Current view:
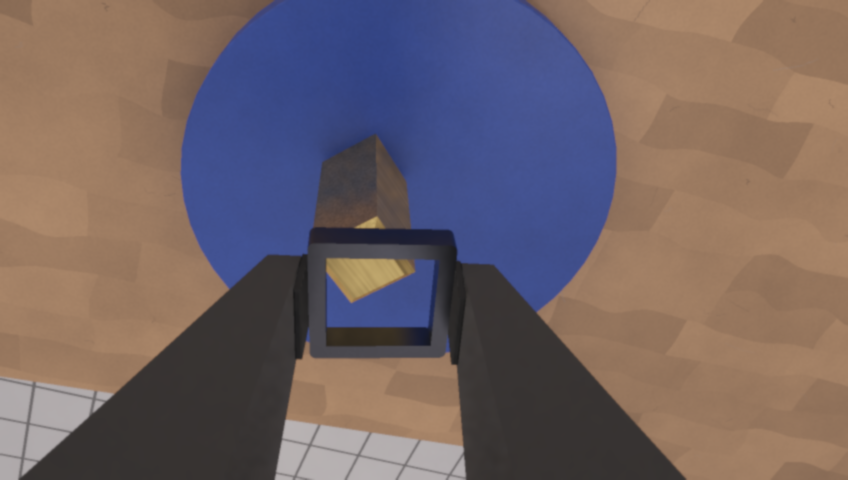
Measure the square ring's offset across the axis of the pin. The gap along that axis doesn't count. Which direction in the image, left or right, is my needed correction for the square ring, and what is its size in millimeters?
Left, 3.7 mm

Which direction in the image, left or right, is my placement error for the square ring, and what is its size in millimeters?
Right, 3.7 mm

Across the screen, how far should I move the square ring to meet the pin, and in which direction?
3.7 mm to the left

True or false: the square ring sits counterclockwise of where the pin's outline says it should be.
False.

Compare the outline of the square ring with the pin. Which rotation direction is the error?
Clockwise

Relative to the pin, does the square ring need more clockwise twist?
No.

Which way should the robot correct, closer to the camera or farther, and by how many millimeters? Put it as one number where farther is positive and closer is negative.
-4.6 mm

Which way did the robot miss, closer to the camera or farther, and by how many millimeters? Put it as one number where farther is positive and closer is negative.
+4.6 mm

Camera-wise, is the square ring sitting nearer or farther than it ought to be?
farther
